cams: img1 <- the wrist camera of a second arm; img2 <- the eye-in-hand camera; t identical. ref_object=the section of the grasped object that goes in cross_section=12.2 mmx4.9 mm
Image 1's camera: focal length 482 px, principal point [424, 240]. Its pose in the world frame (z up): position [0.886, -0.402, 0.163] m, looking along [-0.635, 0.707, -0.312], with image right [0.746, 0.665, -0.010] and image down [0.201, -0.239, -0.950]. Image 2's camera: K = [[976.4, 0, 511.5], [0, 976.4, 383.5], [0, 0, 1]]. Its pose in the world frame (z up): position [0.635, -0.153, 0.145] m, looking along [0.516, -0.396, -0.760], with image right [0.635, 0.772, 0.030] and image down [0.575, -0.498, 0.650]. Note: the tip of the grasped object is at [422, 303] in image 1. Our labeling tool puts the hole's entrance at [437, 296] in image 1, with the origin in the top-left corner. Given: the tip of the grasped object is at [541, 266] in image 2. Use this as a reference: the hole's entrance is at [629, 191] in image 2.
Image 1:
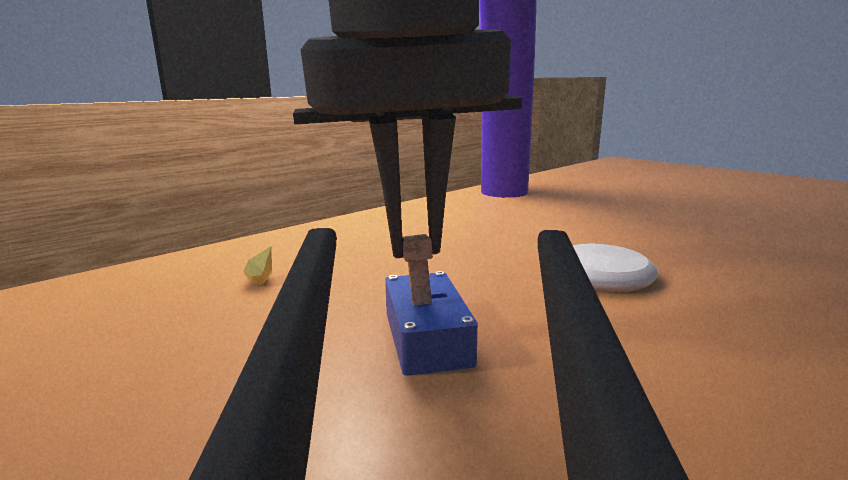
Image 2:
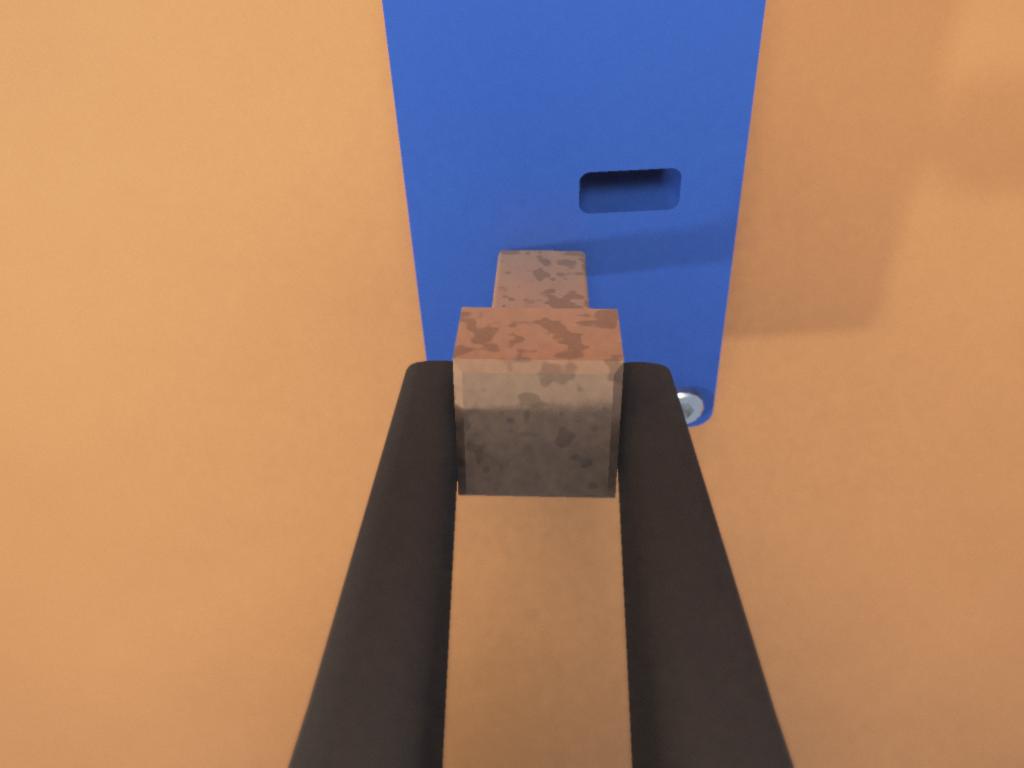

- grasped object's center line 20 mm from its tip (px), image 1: [418, 272]
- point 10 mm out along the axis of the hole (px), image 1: [437, 282]
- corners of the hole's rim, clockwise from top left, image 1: [426, 295], [446, 293], [448, 297], [427, 299]
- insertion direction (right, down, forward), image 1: [0.01, 0.95, 0.31]
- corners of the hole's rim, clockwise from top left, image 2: [579, 172], [682, 167], [678, 209], [579, 214]
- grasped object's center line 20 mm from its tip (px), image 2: [539, 332]
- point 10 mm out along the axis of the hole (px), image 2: [639, 230]
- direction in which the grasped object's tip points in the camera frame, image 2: [0.04, -0.51, 0.86]
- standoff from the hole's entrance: 0.9 mm
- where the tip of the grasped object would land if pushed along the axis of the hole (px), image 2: [541, 263]
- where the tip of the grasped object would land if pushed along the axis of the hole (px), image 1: [422, 304]
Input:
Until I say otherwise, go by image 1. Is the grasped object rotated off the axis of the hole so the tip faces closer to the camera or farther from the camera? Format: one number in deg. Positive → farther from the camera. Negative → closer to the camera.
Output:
-9
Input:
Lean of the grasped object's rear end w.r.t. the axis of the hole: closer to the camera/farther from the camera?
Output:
farther
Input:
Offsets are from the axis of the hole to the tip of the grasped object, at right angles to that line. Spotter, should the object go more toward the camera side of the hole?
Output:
No
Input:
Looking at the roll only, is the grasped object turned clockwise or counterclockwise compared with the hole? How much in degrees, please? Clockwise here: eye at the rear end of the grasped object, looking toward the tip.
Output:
2 deg clockwise
